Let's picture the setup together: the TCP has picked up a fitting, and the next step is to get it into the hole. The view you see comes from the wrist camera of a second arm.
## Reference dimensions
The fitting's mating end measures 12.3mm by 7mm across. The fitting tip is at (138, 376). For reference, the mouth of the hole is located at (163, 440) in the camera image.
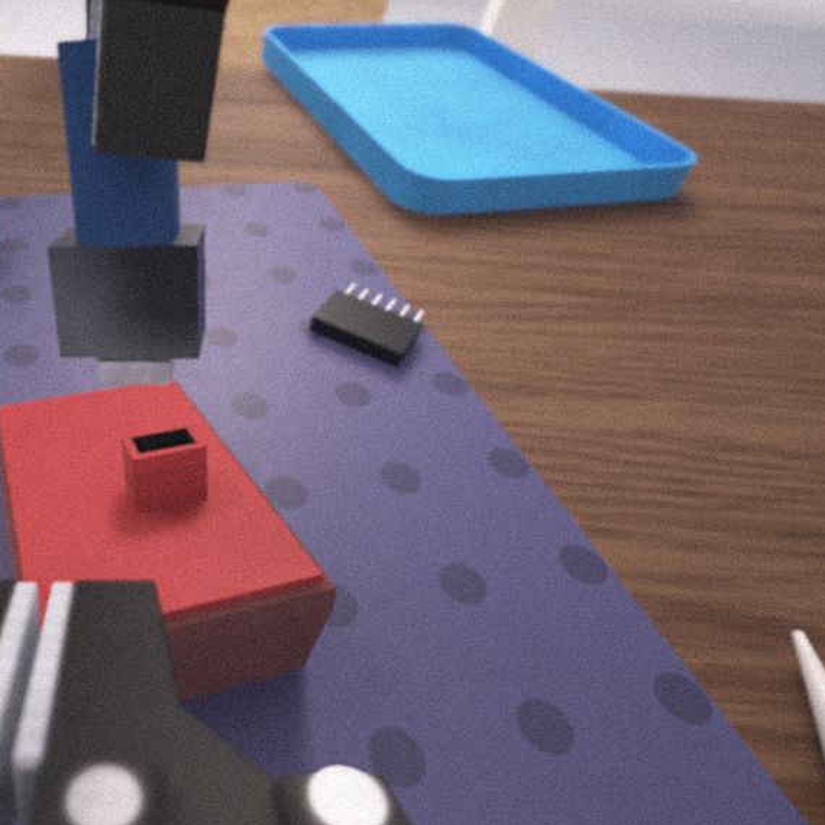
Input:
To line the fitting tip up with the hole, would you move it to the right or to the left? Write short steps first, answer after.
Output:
Tip at (138, 376), hole at (163, 440)
Gap along the axis ≈ 21.6 mm
Pushed straight in, it lands at (144, 479)
Its miss has a component of 20.6 px to the left
Scale that way ≈ 4.95 px/mm
Offset = 20.6 / 4.95 = 4.2 mm
Final answer: Right
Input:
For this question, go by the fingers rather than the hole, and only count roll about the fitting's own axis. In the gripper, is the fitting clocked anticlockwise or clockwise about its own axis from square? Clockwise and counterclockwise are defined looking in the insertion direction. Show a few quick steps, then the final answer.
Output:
Across its tip, its midline runs from (106, 376) to (171, 377)
Square in the fingers, that would run from (105, 380) to (170, 373)
So it's rolled about 17° clockwise
Final answer: Clockwise
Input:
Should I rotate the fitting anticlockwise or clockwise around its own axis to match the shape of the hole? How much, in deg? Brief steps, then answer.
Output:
Across its tip, its midline runs from (106, 376) to (171, 377)
Matched to the hole, that would run from (106, 381) to (169, 371)
So it's rolled about 24° clockwise
Final answer: Anticlockwise, 24 degrees
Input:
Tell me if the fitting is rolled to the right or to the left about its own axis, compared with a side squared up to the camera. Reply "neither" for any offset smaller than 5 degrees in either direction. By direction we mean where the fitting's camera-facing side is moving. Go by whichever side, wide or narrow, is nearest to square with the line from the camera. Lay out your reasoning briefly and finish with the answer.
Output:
Across its tip, its midline runs from (106, 376) to (171, 377)
Square to the camera, that would run from (105, 378) to (171, 374)
So it's rolled about 11° to the left
Final answer: Left
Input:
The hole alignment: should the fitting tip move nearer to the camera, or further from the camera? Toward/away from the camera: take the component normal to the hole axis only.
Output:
Further
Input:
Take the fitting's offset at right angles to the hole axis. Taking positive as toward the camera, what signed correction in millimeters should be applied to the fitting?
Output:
-14.6 mm
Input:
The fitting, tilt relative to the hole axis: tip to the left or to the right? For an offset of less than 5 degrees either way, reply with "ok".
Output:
ok
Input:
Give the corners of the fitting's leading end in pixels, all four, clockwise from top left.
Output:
(109, 368), (173, 369), (168, 385), (102, 383)
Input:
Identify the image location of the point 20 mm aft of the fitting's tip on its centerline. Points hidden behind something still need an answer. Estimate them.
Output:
(131, 264)
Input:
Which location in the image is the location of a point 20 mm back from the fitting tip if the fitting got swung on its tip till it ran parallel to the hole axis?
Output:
(131, 264)
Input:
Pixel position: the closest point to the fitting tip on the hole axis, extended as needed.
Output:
(159, 345)
